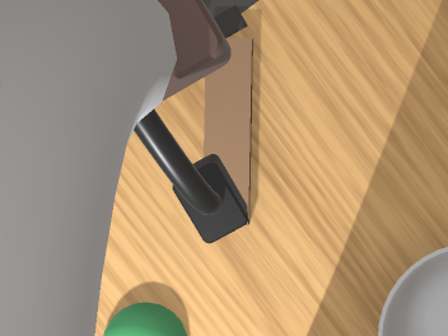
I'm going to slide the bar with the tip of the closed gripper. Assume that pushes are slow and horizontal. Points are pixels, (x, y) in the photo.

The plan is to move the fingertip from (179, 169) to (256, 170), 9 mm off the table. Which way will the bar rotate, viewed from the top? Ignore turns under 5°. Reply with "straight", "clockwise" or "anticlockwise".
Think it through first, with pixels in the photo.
In the photo, it goes mostly right.
The center of mass is at (228, 130).
The push's line passes below the center of mass.
Pushing right, below the center of mass, turns it counterclockwise.
Answer: anticlockwise
